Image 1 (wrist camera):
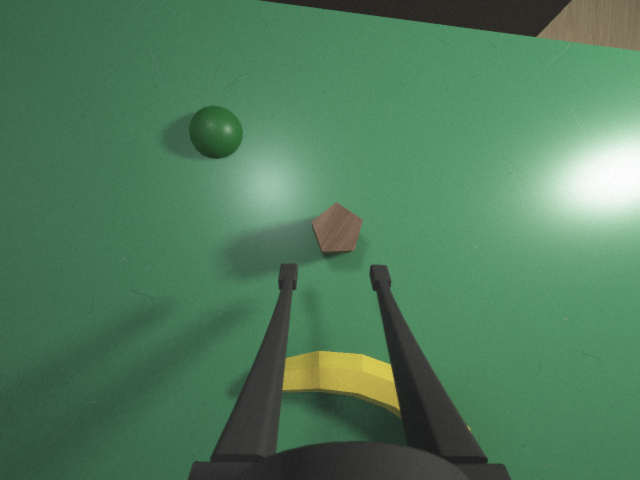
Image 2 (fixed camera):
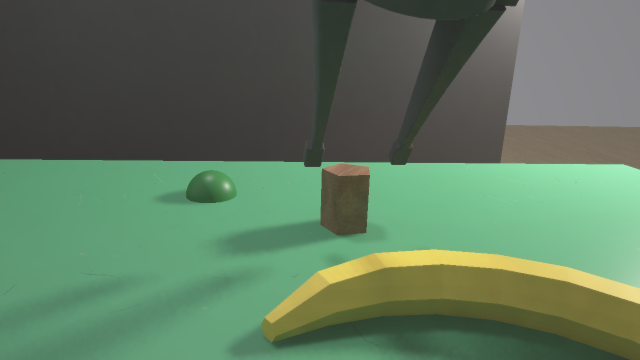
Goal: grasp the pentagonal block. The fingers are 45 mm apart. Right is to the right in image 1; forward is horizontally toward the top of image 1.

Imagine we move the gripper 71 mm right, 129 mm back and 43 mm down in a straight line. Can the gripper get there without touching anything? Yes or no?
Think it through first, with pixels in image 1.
Path of the gripper's tip: (333, 269) to (428, 445)
Height above the table: 55 mm to 12 mm
After 94 mm, a finger hits the banana at (360, 386).
Answer: No
